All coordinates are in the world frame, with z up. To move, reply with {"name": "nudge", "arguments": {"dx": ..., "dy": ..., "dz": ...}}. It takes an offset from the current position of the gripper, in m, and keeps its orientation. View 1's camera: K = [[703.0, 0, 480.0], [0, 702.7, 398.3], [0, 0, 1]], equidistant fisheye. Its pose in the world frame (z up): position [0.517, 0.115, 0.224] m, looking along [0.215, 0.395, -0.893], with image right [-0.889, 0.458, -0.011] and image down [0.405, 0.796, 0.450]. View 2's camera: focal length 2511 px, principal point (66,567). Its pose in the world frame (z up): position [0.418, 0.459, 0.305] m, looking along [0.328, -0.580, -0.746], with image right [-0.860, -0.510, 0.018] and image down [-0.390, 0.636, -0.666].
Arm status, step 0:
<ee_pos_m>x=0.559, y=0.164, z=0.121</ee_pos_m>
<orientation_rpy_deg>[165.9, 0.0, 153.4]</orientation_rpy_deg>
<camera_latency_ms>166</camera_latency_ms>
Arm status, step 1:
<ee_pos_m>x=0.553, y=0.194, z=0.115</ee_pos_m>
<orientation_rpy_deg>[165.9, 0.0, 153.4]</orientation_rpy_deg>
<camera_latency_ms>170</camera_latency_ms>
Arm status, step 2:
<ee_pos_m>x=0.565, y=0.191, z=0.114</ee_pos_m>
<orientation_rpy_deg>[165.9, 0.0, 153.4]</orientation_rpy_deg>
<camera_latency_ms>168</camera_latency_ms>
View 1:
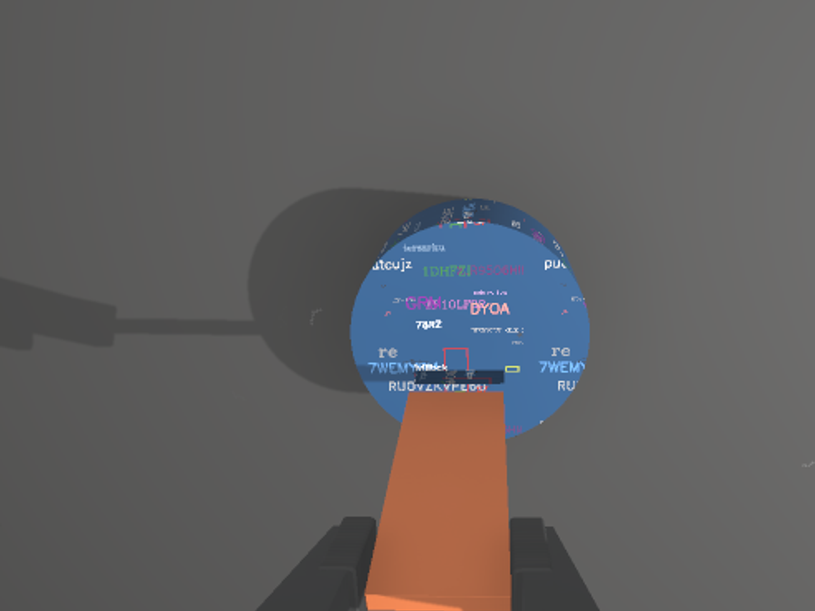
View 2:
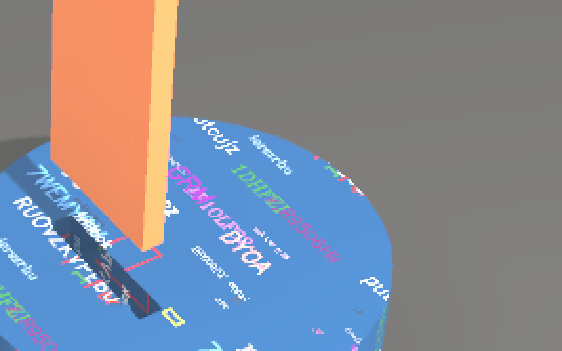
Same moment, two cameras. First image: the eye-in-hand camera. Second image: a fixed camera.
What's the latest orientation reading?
[165.9, 0.0, 153.4]

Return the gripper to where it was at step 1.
{"name": "nudge", "arguments": {"dx": -0.012, "dy": 0.003, "dz": 0.001}}

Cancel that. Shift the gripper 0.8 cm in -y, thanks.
{"name": "nudge", "arguments": {"dx": 0.000, "dy": -0.008, "dz": 0.000}}
